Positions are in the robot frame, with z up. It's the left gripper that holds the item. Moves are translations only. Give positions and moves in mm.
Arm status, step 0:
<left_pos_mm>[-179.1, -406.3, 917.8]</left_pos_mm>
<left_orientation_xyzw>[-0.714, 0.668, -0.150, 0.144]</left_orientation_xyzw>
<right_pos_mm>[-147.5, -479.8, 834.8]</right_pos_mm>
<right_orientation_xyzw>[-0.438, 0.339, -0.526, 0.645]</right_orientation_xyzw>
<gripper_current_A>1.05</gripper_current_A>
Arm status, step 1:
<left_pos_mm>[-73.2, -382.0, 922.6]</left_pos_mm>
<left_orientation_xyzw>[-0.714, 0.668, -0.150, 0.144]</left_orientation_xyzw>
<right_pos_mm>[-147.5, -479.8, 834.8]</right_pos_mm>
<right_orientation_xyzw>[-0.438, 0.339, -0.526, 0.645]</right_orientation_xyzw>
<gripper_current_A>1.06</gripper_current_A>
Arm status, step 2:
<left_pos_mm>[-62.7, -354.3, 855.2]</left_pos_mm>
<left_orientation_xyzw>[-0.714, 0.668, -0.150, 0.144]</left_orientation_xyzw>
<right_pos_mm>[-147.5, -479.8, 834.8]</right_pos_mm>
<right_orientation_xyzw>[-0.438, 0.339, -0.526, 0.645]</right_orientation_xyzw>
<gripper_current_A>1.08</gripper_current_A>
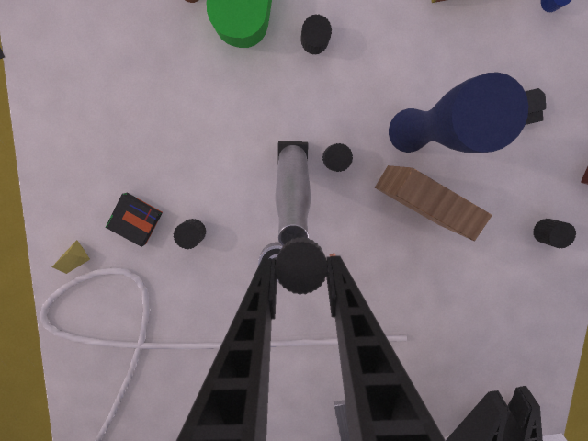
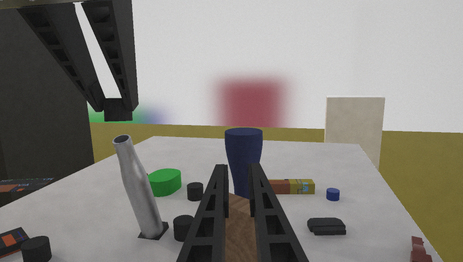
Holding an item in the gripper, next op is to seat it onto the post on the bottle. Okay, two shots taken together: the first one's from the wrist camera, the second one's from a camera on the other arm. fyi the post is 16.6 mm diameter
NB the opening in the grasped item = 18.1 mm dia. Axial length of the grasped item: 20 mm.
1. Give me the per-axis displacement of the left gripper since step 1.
[10.5, 27.7, -67.4]
